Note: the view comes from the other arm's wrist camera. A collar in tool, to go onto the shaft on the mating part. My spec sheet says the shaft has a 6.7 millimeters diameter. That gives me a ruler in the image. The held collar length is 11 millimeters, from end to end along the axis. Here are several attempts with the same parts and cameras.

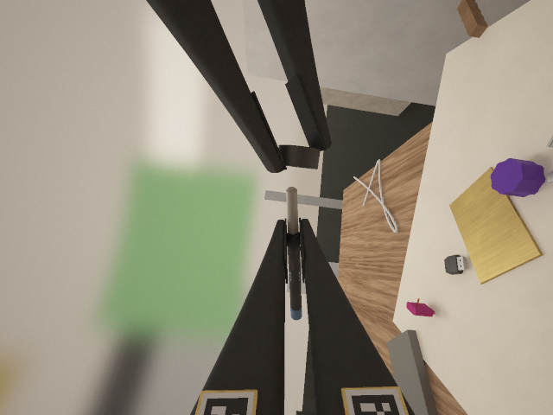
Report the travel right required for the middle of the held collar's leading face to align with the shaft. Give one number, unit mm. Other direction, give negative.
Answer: -3.7

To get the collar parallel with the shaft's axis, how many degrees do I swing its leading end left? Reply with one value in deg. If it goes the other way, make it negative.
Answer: -9

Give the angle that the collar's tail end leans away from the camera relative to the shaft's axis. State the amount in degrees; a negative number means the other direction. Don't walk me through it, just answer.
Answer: 19
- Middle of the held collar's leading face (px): (297, 166)

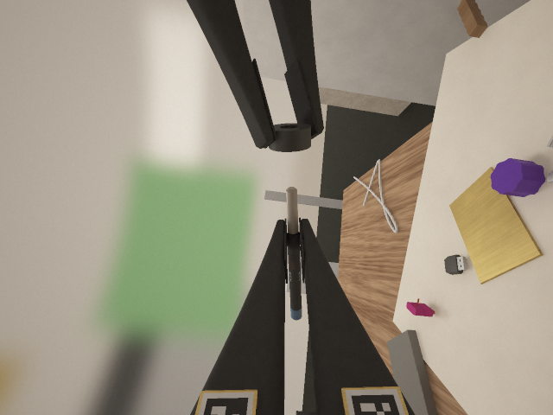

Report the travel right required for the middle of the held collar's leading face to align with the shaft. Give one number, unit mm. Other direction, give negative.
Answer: 0.0

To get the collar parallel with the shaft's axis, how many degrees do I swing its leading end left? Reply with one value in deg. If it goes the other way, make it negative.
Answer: 0

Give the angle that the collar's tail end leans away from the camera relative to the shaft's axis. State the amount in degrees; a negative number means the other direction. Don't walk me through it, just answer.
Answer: 0
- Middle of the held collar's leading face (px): (289, 146)

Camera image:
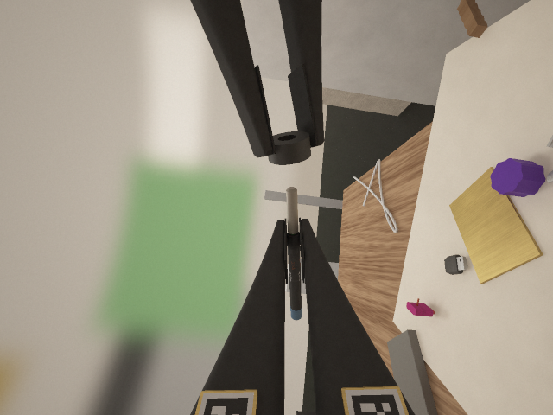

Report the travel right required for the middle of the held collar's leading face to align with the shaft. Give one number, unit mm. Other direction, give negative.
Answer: 0.2

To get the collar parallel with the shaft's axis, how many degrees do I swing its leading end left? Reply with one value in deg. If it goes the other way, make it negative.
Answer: 6

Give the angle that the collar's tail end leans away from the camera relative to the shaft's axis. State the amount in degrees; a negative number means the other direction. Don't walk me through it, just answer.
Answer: -3
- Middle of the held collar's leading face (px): (289, 156)

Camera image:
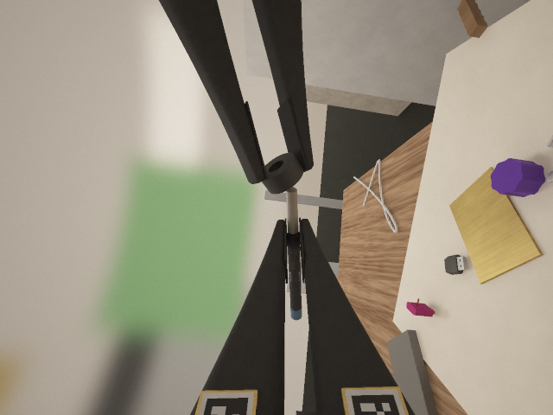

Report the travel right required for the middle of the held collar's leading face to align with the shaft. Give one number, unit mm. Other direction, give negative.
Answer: 3.0

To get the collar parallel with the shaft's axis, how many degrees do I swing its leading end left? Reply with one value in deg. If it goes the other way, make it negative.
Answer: 29

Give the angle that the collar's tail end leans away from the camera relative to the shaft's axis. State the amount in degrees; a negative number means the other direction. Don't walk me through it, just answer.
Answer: -9
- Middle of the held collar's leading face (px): (285, 180)

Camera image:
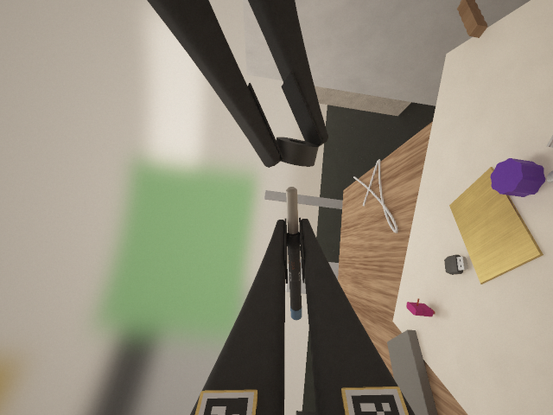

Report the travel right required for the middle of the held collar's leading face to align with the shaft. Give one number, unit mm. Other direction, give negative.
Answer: -1.8

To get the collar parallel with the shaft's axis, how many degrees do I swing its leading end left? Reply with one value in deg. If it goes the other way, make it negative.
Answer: -14

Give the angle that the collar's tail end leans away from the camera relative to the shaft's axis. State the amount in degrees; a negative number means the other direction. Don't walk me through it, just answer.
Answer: 6
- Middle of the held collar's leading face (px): (293, 160)

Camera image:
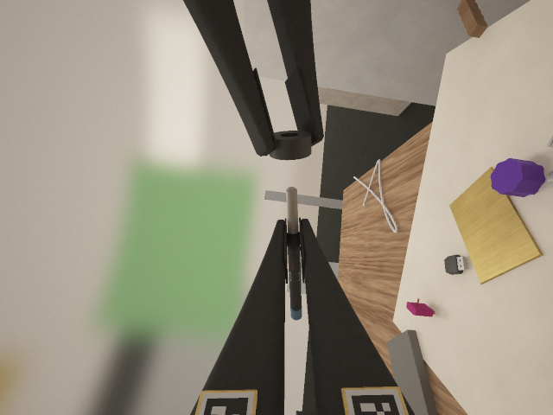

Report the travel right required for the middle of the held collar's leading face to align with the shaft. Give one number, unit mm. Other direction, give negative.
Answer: 0.0

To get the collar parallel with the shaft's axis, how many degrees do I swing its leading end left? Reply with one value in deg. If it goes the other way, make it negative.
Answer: 0

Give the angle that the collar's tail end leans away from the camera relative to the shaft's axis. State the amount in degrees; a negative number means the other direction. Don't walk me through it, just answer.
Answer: 0
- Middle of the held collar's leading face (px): (290, 154)

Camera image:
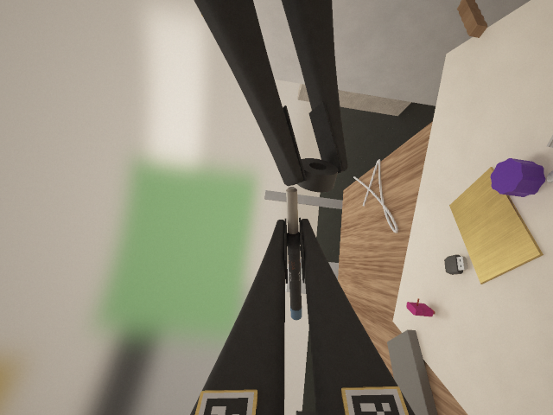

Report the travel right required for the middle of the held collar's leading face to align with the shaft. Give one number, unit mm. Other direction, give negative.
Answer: -13.3

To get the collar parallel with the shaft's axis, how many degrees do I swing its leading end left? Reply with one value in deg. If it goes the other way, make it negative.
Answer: -11

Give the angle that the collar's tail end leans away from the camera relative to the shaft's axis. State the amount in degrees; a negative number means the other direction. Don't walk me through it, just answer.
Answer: -4
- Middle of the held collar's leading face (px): (314, 182)

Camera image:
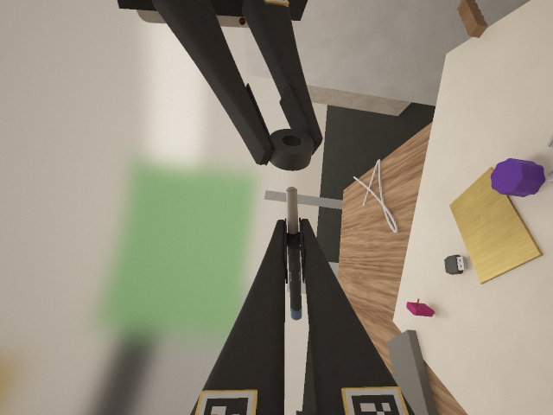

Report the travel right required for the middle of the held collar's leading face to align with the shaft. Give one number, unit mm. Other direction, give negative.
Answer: 0.7

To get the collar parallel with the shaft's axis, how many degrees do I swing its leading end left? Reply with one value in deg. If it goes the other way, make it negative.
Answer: -9

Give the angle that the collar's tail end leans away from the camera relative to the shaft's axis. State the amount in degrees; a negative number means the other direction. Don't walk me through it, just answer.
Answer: -20
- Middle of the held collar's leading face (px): (289, 157)
